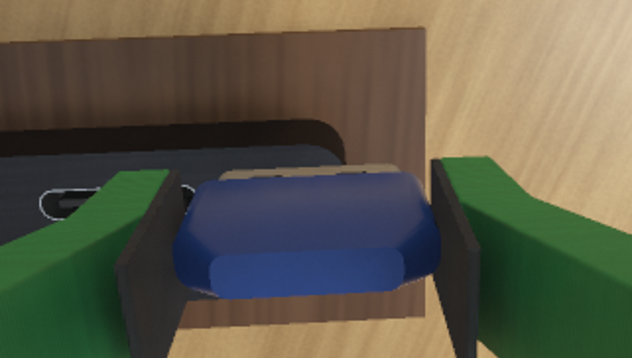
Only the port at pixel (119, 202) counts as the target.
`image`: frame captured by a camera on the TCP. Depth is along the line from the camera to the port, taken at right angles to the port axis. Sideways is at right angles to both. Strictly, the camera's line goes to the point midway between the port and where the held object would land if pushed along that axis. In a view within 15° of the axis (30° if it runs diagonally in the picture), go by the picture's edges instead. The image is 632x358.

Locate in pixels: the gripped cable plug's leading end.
[310, 181]

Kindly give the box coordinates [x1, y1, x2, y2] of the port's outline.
[39, 185, 197, 219]

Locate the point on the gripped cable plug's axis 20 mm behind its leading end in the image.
[309, 225]

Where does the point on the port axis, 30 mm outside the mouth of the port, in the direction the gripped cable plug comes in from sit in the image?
[77, 262]

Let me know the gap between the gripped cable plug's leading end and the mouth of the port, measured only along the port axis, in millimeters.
27.8

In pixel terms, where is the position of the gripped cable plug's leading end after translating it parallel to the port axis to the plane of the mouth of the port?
[312, 137]

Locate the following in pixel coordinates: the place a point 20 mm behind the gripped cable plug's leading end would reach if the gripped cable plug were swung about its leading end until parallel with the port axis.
[308, 225]

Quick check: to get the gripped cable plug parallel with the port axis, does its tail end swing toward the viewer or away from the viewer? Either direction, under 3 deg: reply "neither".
neither

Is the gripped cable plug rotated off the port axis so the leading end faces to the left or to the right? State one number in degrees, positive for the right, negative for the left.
0

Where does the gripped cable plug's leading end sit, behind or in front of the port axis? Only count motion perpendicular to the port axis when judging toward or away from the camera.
In front

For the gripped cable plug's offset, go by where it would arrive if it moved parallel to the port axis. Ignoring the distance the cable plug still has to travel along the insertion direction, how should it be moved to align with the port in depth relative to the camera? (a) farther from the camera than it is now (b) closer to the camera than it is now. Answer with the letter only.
a
